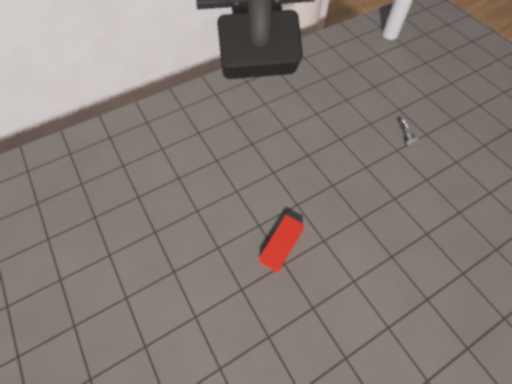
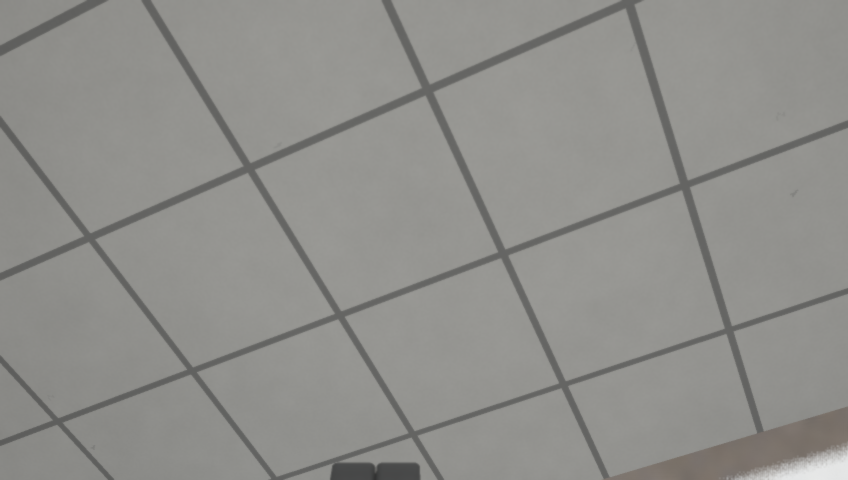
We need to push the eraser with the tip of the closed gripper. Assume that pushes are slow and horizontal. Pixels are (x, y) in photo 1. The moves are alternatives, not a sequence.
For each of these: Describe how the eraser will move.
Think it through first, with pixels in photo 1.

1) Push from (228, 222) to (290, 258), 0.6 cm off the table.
Center of mass: (282, 243)
Looking along the push, its line passes 0.9 cm right of the center of mass.
Pushing on the right turns it counterclockwise.
Answer: It slides, and turns counterclockwise by about 50° (seen from above).

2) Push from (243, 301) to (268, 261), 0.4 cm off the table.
Center of mass: (282, 243)
Looking along the push, its line passes 0.3 cm left of the center of mass.
That leaves almost no lever to turn it.
Answer: It slides along with almost no turn.

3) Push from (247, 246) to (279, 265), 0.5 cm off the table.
Center of mass: (282, 243)
Looking along the push, its line passes 2.0 cm right of the center of mass.
Pushing on the right turns it counterclockwise.
Answer: It slides, and turns counterclockwise by about 50° (seen from above).
